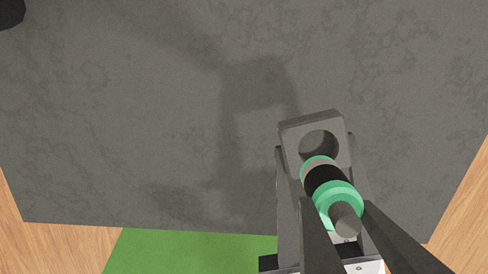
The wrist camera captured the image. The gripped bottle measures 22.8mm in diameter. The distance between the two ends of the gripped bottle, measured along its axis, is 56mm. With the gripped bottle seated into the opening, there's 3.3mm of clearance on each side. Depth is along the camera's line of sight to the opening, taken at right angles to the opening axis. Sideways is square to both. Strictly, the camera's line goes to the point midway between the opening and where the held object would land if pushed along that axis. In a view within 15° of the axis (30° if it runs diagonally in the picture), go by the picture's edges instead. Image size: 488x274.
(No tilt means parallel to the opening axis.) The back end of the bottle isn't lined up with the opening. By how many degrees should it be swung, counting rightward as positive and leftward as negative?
-2°

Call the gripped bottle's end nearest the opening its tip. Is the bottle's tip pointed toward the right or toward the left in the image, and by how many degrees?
Toward the left, 2°

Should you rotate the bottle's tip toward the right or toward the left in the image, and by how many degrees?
Toward the right, 2°

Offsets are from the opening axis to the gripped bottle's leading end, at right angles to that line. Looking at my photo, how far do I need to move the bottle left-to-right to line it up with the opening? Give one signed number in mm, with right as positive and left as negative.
+7.0 mm

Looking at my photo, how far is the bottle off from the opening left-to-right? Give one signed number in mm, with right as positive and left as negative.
-7.0 mm

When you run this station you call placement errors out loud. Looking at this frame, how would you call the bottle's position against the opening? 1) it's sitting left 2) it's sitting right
1

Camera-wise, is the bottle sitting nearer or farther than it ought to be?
nearer
